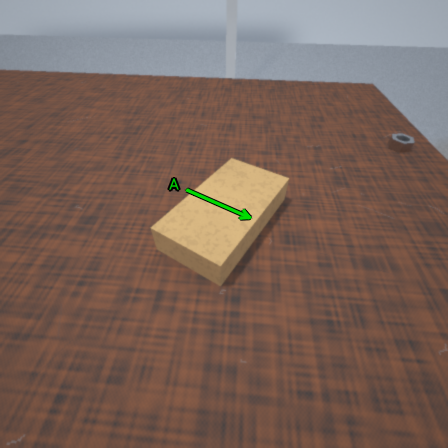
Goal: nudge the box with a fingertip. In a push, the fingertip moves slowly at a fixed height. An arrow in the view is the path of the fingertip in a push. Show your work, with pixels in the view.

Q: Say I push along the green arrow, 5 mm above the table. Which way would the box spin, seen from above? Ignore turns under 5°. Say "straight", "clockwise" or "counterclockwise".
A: Center of mass: (227, 211)
Path: (187, 190) to (249, 217)
Looking along the push, its line passes 8 mm left of the center of mass.
Pushing on the left turns it clockwise.
Answer: clockwise
